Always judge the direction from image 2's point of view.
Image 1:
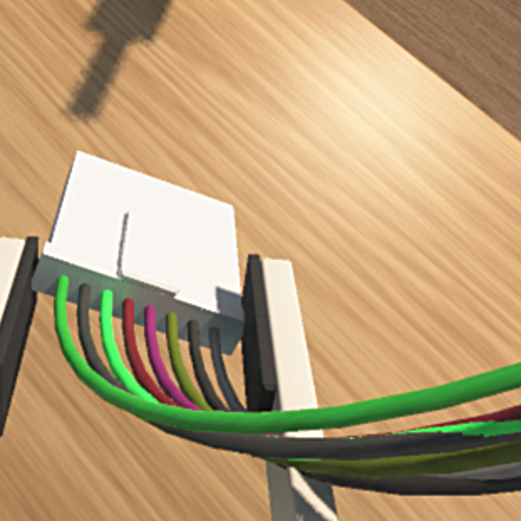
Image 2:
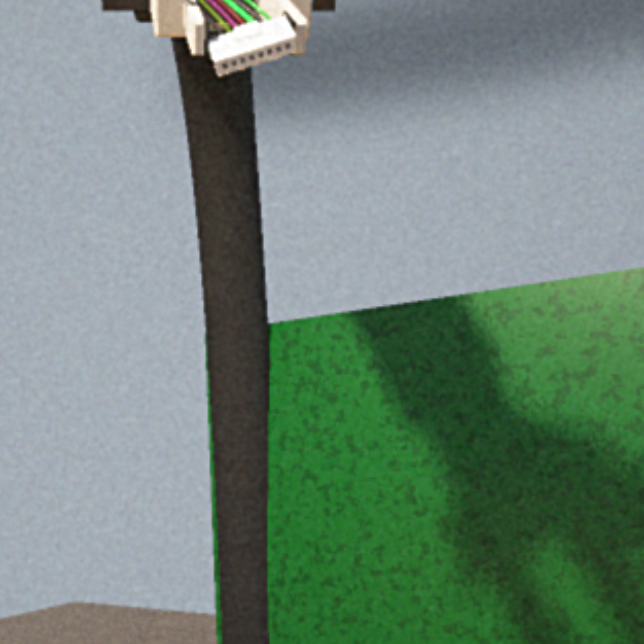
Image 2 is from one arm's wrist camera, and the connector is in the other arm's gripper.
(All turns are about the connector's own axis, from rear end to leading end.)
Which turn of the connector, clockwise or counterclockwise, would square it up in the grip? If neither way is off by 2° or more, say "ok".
clockwise
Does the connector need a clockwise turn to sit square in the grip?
yes
